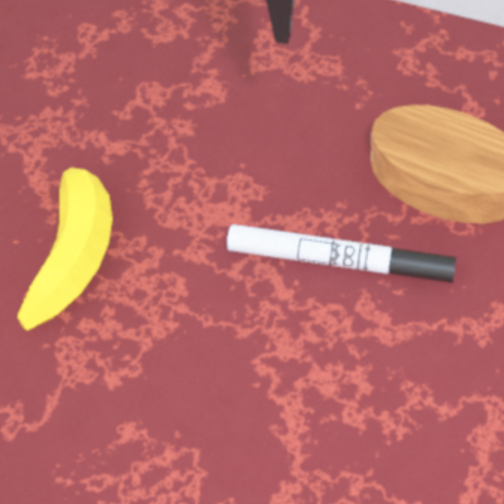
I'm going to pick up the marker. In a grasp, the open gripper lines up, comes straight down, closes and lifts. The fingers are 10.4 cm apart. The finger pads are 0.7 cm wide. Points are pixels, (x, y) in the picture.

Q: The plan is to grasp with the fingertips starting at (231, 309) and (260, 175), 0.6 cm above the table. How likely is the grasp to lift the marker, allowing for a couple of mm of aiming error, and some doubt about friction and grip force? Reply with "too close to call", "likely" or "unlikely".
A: likely
